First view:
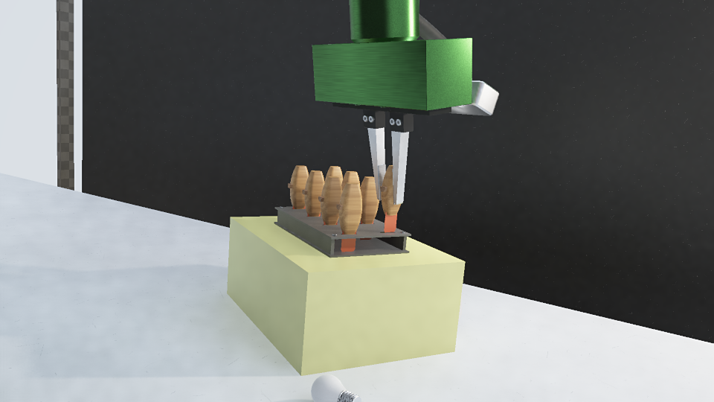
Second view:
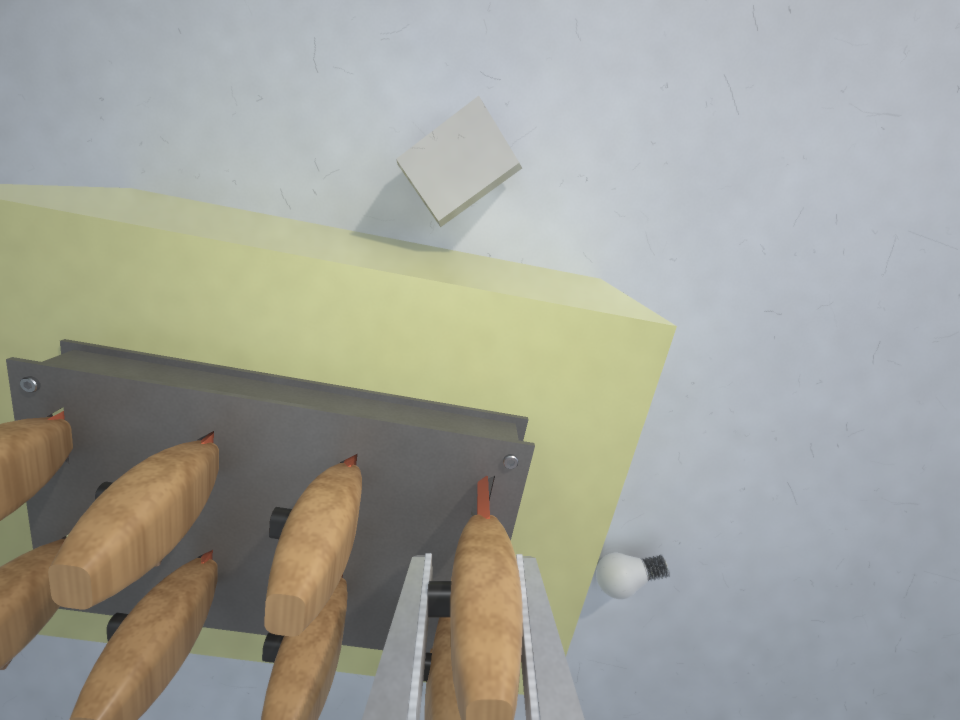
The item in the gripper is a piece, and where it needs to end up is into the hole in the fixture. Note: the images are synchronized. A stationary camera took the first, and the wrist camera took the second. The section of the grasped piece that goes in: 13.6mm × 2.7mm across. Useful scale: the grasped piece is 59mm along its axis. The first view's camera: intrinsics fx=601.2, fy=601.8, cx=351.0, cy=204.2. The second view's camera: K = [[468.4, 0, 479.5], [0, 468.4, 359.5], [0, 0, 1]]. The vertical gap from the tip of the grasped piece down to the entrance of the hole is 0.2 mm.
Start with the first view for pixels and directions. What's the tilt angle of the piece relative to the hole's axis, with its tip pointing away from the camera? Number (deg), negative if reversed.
0

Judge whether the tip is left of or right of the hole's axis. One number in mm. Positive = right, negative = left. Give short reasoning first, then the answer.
Tip at (388,231), hole at (386,232)
Gap along the axis ≈ 0.2 mm
Pushed straight in, it lands at (388,232)
Its miss has a component of 2.1 px right
Scale that way ≈ 1.12 px/mm
Offset = 2.1 / 1.12 = 1.9 mm
Final answer: 1.9

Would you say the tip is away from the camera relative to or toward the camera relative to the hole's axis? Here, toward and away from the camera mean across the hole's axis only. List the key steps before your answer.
The first view: tip at (388,231), hole at (386,232)
The second view: tip at (482,493), hole at (481,500)
Let g be the gap along the axis, d the offset away from the first view's camera, and s the offset to the right in the first view
s ≈ 1.8 mm
In the first view it looks 0.5 mm out along the axis: 0.98 g + 0.21 d = 0.5
In the second view it looks 0.2 mm across the axis (right is positive): -0.71 d + 0.7 s = 0.2
Solving: g = 0.2 mm, d = 1.5 mm
Final answer: away

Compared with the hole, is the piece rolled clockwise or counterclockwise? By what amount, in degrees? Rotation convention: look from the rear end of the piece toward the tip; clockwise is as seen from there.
9 degrees counterclockwise
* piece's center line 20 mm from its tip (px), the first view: (390,209)
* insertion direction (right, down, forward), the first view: [-0.08, 0.98, 0.17]
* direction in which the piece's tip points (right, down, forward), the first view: [-0.08, 0.98, 0.17]
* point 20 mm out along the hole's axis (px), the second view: (483,551)
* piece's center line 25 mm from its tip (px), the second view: (484,559)
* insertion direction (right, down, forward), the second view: [-0.01, -0.32, 0.95]
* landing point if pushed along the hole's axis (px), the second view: (482,492)
